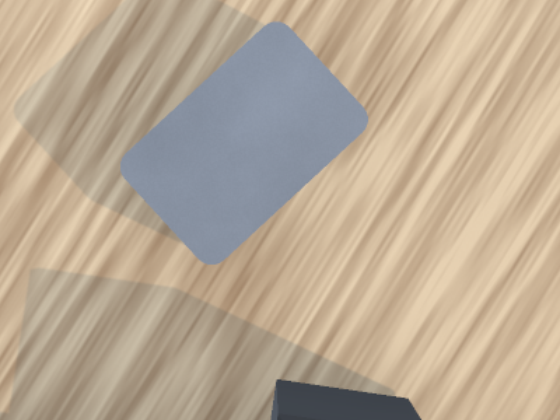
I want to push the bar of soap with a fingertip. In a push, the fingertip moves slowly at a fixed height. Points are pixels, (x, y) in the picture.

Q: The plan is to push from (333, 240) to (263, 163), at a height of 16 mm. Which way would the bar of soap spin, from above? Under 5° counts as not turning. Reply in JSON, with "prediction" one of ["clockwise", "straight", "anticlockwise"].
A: {"prediction": "straight"}
